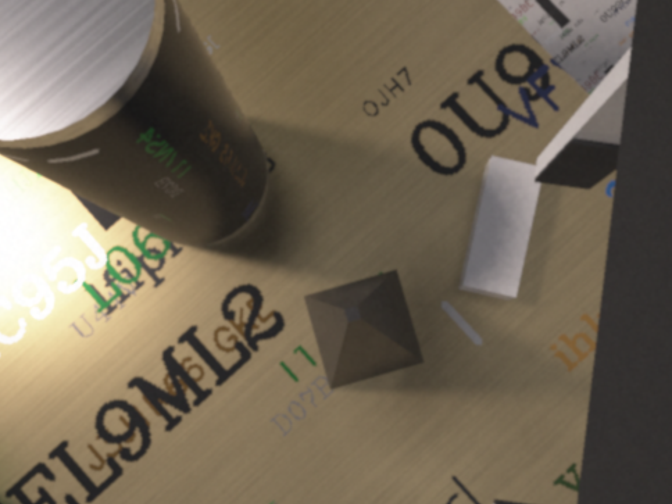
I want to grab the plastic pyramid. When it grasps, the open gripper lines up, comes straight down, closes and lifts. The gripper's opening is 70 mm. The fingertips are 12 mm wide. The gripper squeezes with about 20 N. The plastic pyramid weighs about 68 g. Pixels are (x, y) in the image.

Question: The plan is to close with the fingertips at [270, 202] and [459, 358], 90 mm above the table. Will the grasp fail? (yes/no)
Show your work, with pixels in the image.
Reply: Way in: clear.
The fingers overlap it by 7 mm from their tips.
They only catch its edge, so the first finger pushes it aside.
Answer: yes
